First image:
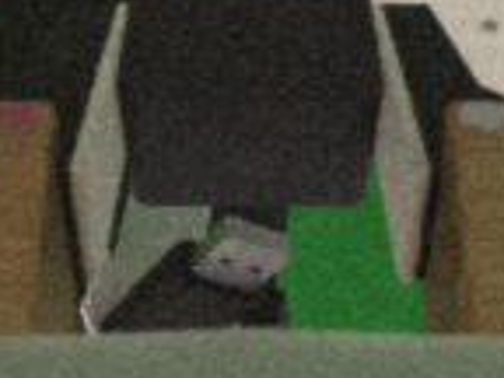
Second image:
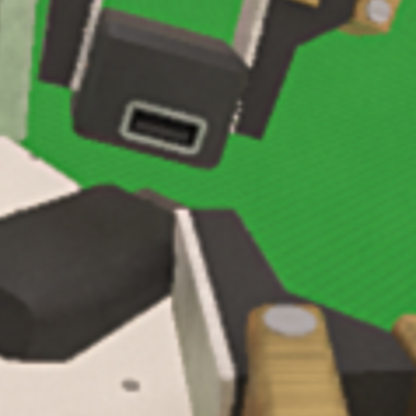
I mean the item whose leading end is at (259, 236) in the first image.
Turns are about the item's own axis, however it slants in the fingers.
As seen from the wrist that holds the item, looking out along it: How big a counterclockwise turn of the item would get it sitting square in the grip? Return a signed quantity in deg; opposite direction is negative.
19
